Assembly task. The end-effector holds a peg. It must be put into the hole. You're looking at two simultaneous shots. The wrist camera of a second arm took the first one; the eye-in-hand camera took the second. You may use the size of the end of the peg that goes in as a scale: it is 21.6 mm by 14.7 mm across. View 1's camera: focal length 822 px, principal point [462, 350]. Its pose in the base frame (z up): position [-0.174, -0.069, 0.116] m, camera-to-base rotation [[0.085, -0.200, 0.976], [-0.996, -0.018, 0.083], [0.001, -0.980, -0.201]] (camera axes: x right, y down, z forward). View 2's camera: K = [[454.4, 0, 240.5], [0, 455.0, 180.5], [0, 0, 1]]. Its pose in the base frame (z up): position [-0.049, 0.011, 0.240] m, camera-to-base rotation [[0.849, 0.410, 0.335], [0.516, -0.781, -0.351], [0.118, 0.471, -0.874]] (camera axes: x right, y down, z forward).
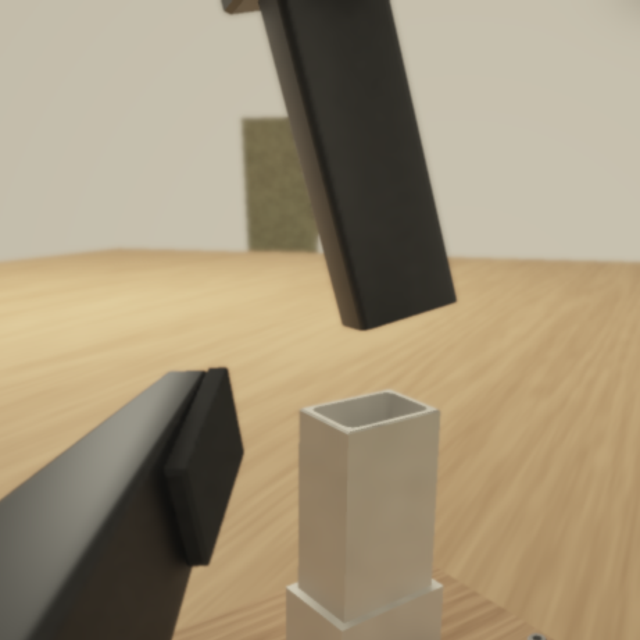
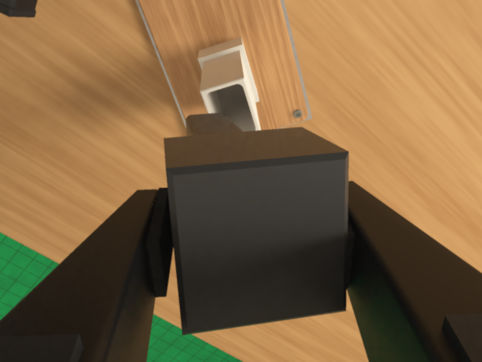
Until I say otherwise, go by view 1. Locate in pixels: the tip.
[399, 313]
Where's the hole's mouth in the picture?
[370, 408]
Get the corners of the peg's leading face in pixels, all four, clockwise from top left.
[339, 325], [430, 296], [461, 301], [364, 332]
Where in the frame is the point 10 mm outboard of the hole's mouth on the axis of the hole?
[372, 365]
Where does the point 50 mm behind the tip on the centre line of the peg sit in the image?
[338, 61]
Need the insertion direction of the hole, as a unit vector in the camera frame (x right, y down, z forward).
[-0.06, 0.96, 0.26]
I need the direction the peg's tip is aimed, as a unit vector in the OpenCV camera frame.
[0.21, 0.95, 0.24]
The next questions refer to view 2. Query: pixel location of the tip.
[208, 143]
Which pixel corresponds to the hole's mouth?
[231, 113]
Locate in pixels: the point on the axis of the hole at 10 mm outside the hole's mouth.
[232, 123]
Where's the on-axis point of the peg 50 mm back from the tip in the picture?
[228, 181]
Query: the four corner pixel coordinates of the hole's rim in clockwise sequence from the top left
[204, 93], [241, 82], [257, 132], [222, 142]
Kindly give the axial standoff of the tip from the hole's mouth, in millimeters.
23 mm
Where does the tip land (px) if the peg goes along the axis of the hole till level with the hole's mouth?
[209, 119]
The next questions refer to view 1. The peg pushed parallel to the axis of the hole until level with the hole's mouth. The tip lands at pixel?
[395, 421]
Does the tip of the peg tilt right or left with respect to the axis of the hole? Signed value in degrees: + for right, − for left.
15
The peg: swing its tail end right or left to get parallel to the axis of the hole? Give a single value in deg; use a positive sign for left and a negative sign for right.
-15
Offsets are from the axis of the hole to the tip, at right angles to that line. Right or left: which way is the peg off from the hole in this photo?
It's off to the right.
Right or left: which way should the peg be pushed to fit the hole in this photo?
It should be pushed to the left.
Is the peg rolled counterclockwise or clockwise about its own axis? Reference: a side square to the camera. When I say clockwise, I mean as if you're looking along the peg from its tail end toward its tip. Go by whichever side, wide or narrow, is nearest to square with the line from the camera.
counterclockwise
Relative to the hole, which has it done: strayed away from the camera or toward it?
toward
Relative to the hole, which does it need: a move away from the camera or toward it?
away
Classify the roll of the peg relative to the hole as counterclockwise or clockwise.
clockwise
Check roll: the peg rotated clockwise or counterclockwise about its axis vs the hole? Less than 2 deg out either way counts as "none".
clockwise
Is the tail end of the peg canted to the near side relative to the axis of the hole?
no
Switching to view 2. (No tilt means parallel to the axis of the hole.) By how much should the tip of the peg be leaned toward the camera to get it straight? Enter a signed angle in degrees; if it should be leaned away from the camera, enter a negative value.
14°
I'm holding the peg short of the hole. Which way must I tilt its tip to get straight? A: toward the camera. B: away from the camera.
A
